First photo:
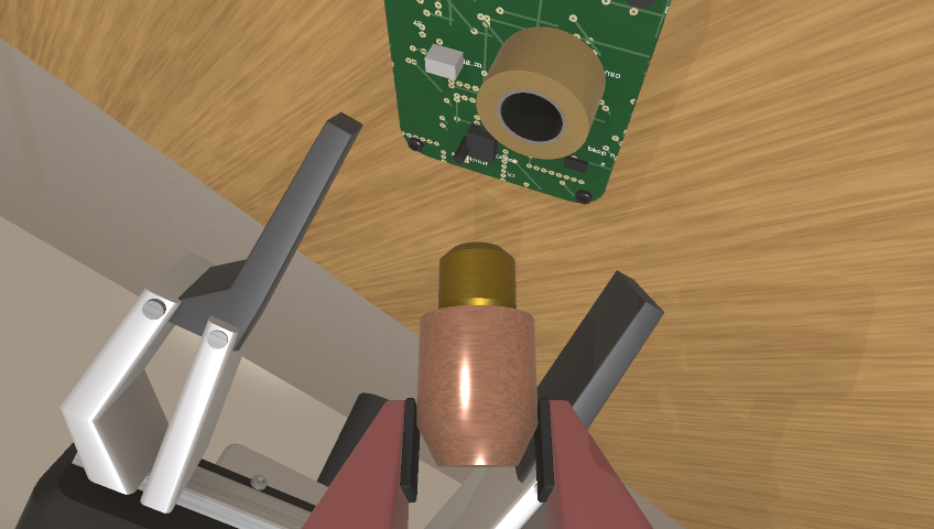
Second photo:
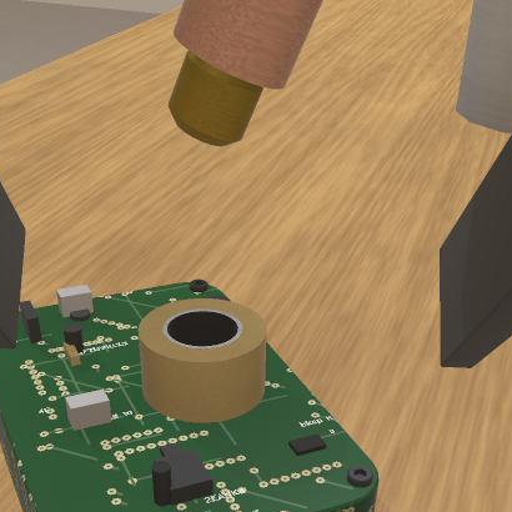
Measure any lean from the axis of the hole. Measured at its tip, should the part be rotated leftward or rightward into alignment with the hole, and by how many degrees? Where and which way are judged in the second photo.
Rightward, 23°

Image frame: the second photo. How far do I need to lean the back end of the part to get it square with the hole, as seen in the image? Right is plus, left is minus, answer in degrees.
-23°

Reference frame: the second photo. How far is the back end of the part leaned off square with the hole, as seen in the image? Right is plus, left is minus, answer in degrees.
23°

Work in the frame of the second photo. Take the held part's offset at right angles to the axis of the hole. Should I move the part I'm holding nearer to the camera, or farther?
I should move it nearer.

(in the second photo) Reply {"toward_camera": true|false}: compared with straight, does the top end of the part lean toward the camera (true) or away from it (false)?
{"toward_camera": true}

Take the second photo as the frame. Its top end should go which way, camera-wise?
Away from the camera.
